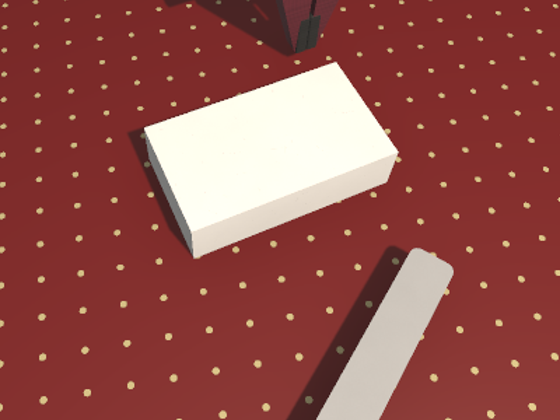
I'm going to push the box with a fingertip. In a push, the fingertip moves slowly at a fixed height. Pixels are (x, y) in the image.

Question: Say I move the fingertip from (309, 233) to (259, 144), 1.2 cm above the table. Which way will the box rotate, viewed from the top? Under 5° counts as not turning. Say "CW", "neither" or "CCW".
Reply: neither

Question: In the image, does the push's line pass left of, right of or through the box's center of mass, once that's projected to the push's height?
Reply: Through it

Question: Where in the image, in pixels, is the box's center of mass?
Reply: (268, 155)
